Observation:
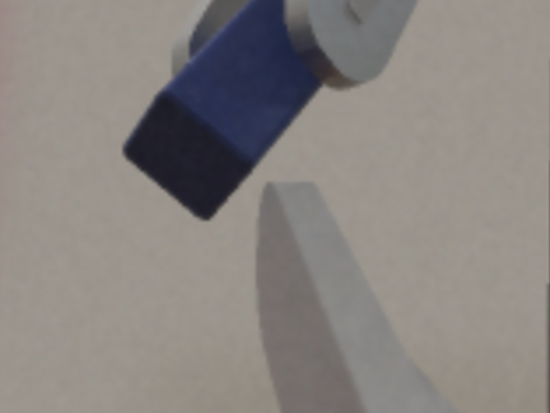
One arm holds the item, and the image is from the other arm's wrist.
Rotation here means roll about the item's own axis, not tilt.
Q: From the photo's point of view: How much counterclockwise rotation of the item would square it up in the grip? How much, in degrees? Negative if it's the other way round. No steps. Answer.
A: -24

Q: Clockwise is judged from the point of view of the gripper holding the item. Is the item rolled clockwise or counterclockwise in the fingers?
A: clockwise

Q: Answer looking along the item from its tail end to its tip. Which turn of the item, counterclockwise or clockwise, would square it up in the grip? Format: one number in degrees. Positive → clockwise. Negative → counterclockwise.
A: -24

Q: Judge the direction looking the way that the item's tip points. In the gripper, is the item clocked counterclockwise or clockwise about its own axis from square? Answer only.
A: clockwise
